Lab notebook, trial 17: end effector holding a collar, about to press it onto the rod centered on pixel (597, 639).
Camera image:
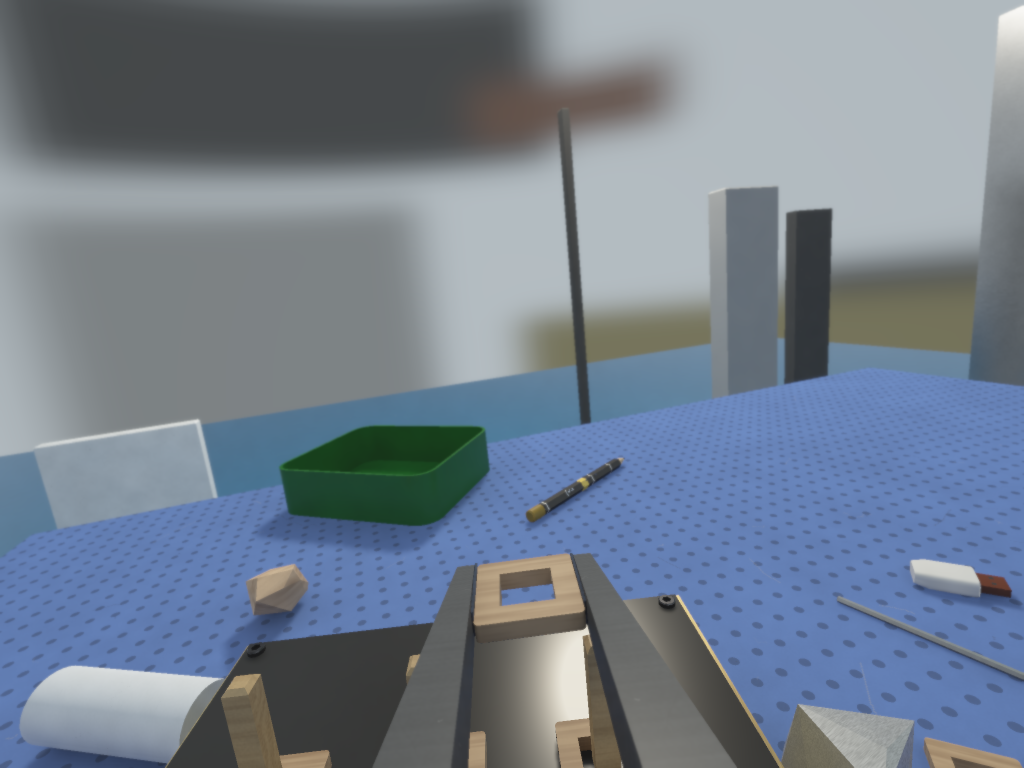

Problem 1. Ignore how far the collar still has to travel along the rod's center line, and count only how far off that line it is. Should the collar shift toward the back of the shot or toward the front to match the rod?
Toward the back
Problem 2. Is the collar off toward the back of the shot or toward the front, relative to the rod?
Toward the front
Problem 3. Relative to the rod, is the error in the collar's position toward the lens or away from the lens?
Toward the lens
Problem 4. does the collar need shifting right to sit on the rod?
yes
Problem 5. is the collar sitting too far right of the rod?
no
